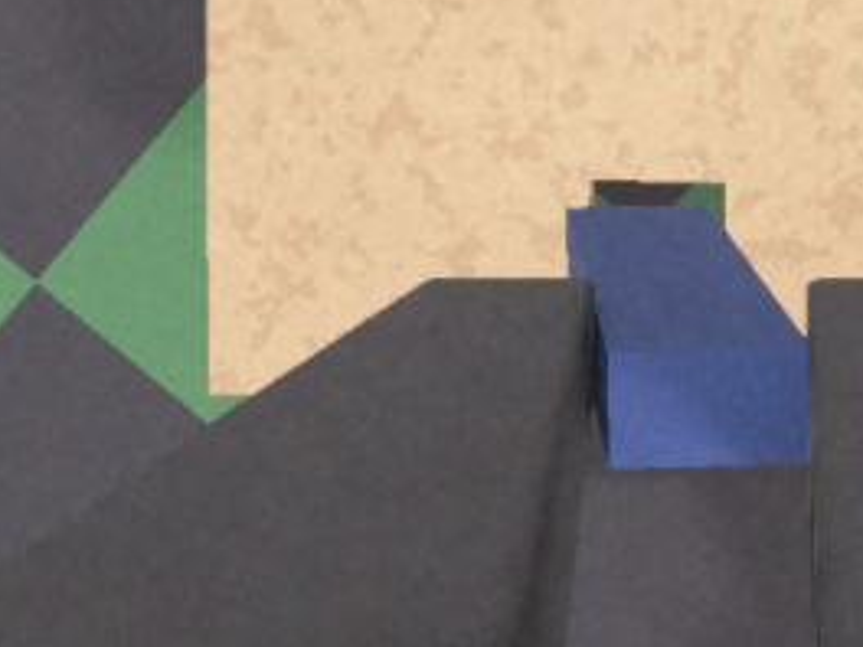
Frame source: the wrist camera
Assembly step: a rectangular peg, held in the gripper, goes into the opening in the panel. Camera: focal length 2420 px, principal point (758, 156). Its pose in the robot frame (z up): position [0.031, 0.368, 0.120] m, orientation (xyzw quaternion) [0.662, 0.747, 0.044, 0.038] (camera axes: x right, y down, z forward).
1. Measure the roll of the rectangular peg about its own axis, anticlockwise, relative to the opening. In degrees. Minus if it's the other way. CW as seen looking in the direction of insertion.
+1

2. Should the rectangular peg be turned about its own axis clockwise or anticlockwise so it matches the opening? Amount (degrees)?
clockwise, 1°

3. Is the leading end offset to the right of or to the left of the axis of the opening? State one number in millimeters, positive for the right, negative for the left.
-0.4

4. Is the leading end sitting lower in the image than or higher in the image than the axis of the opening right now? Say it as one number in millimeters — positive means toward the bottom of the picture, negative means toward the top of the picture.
-0.8

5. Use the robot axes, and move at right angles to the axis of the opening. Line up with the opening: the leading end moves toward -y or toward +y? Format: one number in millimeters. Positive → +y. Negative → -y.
+0.5

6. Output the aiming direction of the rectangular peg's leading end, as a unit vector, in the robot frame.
[0.02, -0.11, -0.99]

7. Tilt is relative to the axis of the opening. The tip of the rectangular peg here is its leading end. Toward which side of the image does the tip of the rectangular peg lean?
Left

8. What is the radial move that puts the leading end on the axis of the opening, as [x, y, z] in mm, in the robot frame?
[0.8, 0.5, 0.0]

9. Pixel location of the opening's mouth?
(657, 221)

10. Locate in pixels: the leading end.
(637, 245)

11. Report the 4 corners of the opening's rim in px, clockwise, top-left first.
(589, 179), (726, 182), (724, 263), (588, 260)

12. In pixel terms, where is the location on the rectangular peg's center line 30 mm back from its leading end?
(688, 358)

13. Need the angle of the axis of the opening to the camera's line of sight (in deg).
9°

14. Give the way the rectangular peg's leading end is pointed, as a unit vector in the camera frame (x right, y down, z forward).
[-0.12, -0.11, 0.99]

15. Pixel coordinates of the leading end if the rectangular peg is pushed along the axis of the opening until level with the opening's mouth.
(649, 206)

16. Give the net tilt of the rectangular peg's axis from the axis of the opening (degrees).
7°
